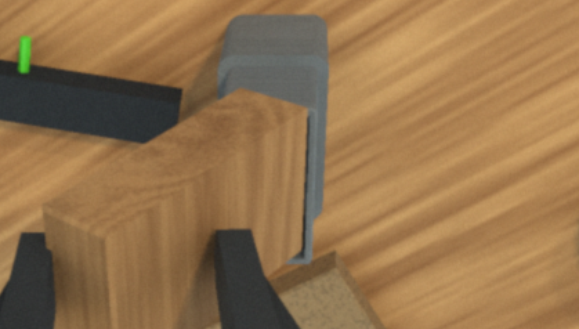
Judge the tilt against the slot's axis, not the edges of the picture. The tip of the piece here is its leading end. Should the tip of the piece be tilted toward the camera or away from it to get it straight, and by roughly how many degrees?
Away from the camera, 6.5°
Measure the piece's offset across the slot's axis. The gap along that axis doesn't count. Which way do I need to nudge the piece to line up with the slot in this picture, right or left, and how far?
Left, 0.8 mm
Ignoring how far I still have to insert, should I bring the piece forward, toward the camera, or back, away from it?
I should bring it back.
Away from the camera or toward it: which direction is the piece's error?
Toward the camera.
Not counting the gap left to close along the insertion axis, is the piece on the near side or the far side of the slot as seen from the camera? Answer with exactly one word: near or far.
near
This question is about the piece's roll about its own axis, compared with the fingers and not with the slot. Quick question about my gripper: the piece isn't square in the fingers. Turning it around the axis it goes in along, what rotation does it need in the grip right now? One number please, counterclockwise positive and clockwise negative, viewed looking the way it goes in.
-2.9°
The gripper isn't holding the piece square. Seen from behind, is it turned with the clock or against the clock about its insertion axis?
It's turned against the clock.
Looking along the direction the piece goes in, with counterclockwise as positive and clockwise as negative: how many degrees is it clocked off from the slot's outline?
-1.7°
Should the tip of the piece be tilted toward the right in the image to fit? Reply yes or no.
no
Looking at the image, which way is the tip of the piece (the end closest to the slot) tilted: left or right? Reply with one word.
right
